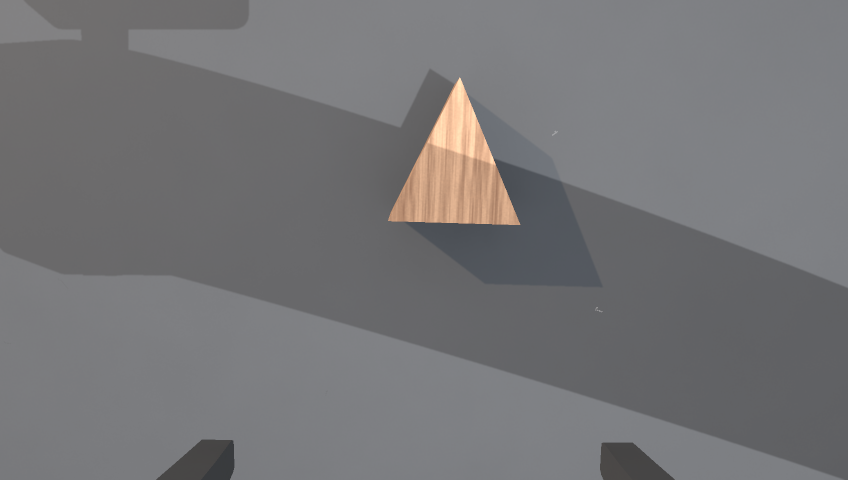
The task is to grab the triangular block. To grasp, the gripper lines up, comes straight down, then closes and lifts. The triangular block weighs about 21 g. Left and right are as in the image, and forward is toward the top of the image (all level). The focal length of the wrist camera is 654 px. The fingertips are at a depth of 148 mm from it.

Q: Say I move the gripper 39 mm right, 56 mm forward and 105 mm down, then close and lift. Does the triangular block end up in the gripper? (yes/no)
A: no

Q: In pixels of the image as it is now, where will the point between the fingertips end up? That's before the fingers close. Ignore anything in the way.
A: (522, 177)

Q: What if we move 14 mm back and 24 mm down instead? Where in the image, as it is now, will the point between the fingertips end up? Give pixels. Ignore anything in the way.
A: (417, 459)

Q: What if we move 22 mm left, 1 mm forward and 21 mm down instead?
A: (332, 413)

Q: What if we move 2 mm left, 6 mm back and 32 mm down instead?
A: (411, 418)
